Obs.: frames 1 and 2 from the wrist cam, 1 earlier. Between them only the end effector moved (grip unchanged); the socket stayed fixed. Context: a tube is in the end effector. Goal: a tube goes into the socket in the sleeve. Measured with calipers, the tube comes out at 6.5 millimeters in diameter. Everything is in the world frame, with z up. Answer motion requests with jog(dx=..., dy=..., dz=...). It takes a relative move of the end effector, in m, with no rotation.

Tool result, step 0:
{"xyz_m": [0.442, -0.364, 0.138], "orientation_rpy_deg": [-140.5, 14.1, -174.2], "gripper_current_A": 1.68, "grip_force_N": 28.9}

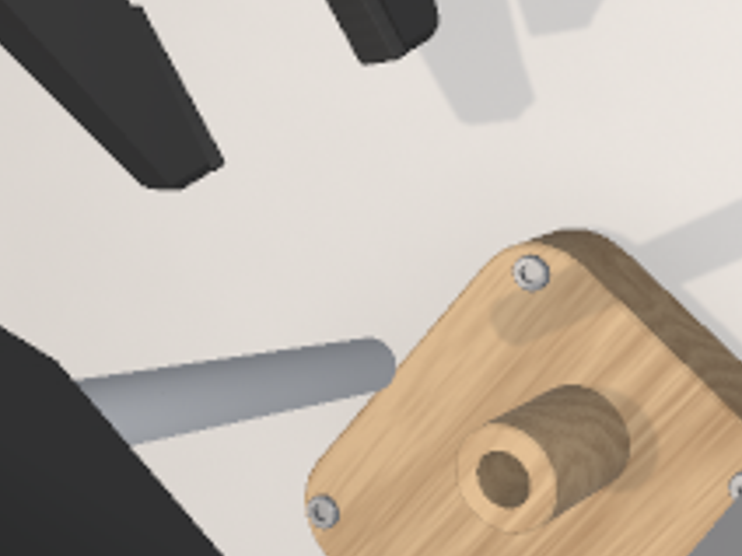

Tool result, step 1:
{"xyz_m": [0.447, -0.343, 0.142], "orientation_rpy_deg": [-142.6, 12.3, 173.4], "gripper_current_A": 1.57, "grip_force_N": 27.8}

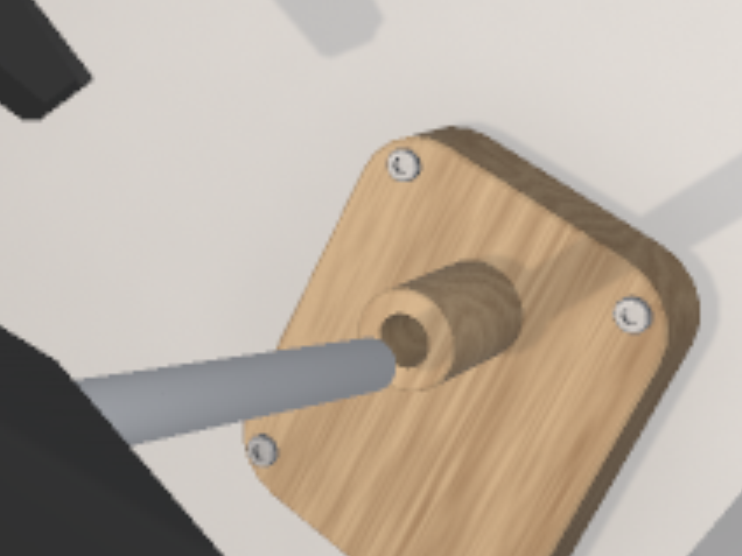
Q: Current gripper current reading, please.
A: 1.57 A

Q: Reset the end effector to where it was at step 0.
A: jog(dx=-0.005, dy=-0.021, dz=-0.004)

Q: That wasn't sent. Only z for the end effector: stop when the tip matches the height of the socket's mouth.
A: jog(dx=0.000, dy=0.000, dz=-0.010)
